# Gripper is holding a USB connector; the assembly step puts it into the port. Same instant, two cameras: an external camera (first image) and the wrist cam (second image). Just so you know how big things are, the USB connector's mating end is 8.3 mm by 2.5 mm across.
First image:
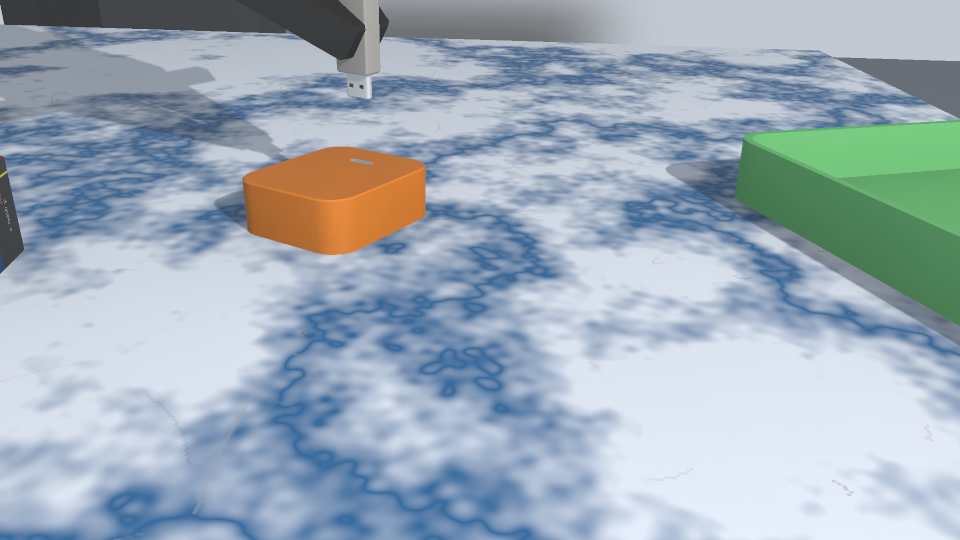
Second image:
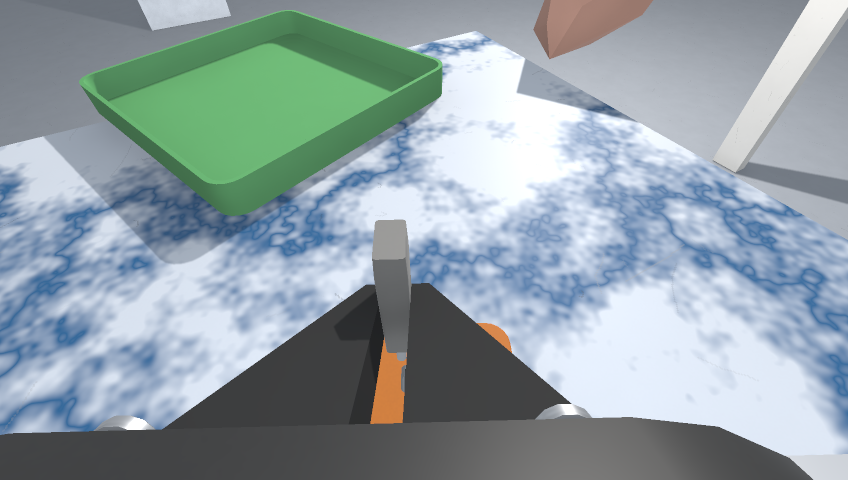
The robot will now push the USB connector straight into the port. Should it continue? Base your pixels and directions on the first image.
Yes. It's lined up and straight, so slide it straight in.

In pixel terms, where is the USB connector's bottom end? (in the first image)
[359, 97]

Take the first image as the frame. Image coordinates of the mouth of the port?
[361, 161]

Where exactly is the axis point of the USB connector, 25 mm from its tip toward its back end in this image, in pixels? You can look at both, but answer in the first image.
[356, 5]

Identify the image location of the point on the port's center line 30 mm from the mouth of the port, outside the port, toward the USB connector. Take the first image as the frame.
[357, 58]

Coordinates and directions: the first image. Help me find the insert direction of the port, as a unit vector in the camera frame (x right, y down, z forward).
[-0.02, 0.91, 0.40]

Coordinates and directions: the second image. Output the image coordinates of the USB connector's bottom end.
[402, 347]

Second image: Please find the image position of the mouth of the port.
[405, 378]

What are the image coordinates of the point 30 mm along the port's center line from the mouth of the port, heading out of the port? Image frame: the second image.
[399, 325]

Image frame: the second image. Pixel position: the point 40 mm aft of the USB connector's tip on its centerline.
[390, 246]

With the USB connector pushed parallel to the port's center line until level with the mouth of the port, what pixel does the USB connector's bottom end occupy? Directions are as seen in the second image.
[405, 378]

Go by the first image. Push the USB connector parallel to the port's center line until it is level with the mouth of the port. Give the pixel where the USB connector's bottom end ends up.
[362, 161]
